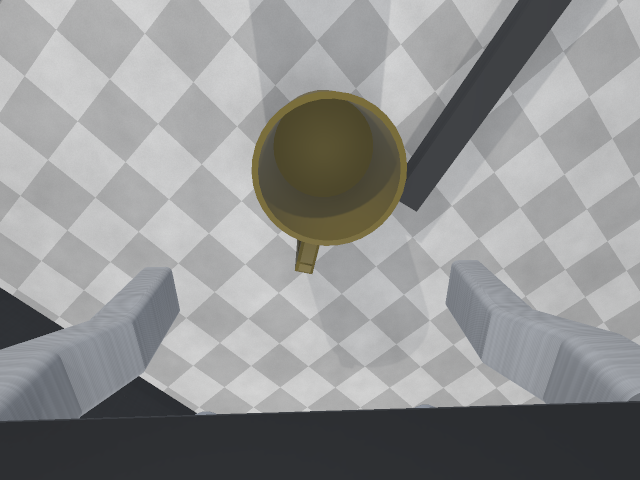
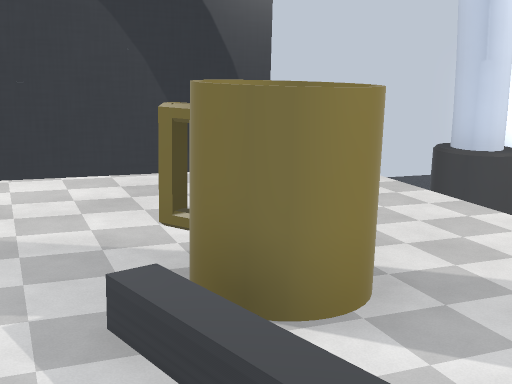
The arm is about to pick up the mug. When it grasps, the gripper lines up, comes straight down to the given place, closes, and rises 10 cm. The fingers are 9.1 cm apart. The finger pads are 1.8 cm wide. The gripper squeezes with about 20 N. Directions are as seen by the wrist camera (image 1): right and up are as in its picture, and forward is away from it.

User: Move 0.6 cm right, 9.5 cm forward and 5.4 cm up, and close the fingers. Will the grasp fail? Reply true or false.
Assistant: false

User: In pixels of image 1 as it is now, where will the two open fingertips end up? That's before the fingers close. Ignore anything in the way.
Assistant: (251, 178) and (401, 175)

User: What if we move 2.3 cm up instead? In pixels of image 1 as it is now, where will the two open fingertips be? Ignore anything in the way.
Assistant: (176, 221) and (448, 216)

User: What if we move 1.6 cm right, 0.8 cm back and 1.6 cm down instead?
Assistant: (218, 347) and (511, 339)

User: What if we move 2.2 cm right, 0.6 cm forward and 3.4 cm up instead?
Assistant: (246, 189) and (505, 185)
